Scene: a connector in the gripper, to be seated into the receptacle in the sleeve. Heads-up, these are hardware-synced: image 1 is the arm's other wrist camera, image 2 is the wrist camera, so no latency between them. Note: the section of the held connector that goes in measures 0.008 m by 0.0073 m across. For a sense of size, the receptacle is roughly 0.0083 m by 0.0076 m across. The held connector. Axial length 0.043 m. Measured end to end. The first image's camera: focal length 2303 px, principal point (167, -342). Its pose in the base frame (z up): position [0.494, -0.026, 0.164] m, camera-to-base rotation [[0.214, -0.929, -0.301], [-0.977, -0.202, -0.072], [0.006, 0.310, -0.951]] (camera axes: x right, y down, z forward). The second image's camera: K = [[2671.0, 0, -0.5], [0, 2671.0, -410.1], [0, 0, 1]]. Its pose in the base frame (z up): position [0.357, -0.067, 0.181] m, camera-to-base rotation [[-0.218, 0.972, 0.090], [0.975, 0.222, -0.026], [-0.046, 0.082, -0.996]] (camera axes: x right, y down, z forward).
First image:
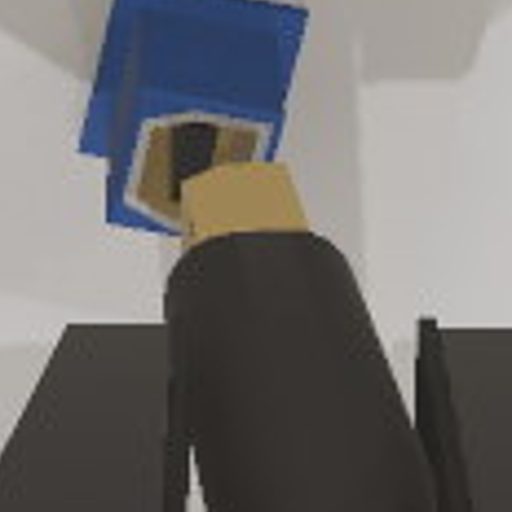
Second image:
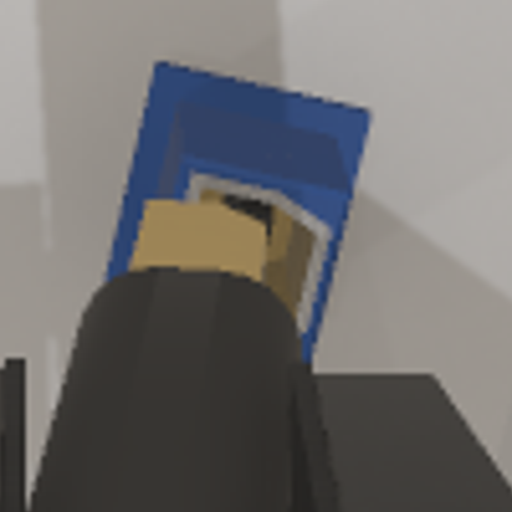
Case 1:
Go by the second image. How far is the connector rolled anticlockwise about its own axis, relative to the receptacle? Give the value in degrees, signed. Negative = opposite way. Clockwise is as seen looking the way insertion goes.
+12
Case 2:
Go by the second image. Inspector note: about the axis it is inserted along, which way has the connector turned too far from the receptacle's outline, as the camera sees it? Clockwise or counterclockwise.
counterclockwise
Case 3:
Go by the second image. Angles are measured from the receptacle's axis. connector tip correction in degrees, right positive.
-7
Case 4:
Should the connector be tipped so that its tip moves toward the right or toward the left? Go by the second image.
Its tip should move toward the left.
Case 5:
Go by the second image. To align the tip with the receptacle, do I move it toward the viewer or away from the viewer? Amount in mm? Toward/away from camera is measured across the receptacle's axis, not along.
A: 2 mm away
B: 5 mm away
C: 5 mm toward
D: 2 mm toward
A
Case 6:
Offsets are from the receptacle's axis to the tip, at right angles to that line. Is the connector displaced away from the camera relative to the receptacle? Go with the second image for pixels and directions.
No
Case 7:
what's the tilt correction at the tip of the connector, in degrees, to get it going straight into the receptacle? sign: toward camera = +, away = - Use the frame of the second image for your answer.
-4°
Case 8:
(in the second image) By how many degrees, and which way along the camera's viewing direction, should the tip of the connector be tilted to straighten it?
4° away from the camera
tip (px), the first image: (232, 213)
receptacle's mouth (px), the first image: (195, 172)
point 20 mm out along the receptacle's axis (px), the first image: (200, 335)
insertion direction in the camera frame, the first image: [-0.01, -0.31, 0.95]
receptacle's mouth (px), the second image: (246, 264)
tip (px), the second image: (206, 263)
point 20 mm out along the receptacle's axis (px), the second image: (263, 385)
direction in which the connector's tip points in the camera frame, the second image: [0.15, -0.16, 0.97]
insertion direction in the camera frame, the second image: [0.05, -0.08, 1.00]
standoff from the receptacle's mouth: 4 mm
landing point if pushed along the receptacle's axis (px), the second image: (204, 244)
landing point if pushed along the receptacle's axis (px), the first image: (231, 187)
